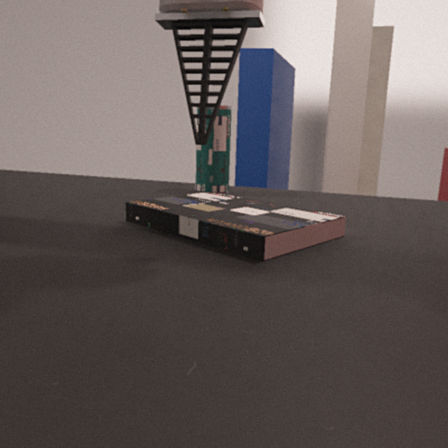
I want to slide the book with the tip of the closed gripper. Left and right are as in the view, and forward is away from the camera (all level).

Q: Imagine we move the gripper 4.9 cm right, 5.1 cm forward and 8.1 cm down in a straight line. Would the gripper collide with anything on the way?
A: Yes.
